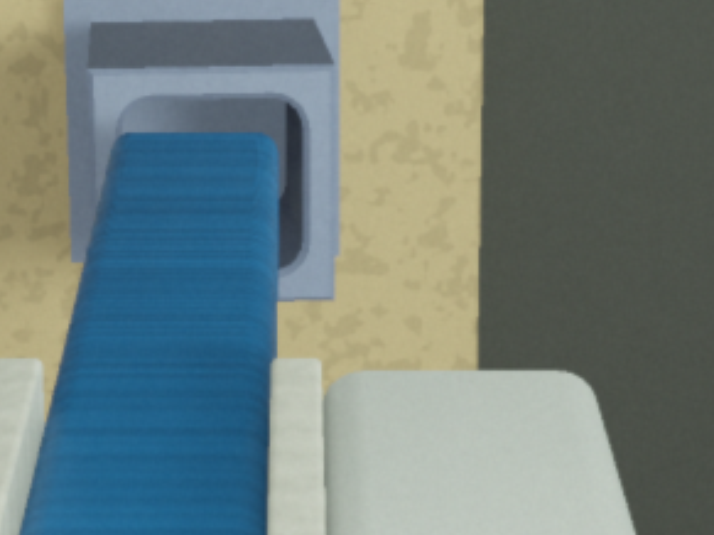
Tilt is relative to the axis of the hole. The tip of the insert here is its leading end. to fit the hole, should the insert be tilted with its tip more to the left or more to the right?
left
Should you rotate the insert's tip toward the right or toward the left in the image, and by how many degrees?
Toward the left, 4°
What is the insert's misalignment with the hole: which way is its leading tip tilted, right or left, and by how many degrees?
Right, 4 degrees
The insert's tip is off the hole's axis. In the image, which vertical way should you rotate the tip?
Down
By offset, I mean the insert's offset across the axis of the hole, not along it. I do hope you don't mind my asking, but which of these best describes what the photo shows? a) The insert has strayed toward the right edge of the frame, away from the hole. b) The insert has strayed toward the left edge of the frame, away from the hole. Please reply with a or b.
b
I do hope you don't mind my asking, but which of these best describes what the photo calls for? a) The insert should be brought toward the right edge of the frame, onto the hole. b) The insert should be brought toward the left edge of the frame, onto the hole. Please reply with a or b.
a
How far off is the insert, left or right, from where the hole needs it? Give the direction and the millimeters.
1.4 mm left
